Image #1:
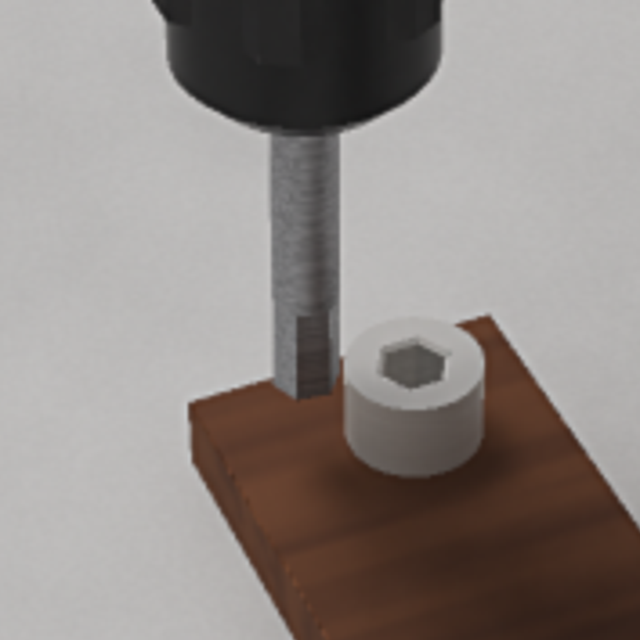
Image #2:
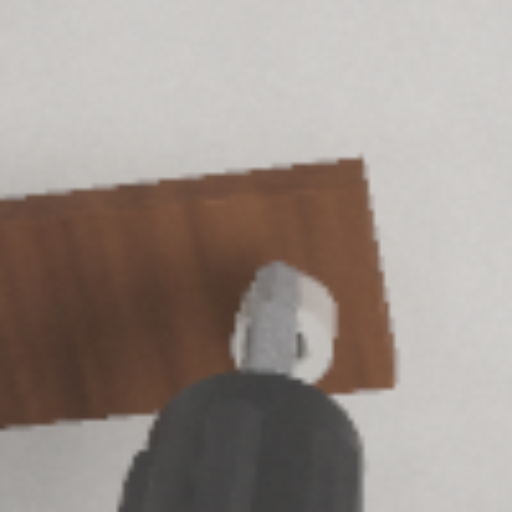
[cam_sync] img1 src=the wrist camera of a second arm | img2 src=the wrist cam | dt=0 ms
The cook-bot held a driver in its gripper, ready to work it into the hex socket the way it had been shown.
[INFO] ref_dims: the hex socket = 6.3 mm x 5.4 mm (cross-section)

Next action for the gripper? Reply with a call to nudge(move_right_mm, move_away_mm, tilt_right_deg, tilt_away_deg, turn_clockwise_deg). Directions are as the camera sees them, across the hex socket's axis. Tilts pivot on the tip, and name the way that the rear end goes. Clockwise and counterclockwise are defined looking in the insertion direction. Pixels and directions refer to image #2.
nudge(2.0, 9.8, -2, -1, -8)
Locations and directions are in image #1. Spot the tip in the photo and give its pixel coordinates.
[306, 382]
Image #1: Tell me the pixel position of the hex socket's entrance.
[413, 362]
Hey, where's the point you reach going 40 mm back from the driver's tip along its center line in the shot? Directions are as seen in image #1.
[303, 11]
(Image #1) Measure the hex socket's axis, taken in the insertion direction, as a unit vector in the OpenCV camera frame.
[0.07, 0.74, 0.67]
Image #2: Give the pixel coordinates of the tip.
[278, 279]
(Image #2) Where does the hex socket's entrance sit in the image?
[282, 348]
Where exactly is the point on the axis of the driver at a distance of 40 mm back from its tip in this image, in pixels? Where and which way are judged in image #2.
[252, 483]
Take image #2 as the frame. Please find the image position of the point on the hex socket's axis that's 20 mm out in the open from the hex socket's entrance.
[266, 441]
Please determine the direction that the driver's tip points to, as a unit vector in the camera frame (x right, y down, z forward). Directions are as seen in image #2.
[0.00, -0.44, 0.90]
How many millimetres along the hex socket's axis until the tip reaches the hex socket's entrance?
0.2 mm
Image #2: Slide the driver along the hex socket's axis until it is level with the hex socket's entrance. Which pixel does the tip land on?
[279, 278]
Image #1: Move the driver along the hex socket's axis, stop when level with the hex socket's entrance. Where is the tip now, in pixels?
[306, 384]
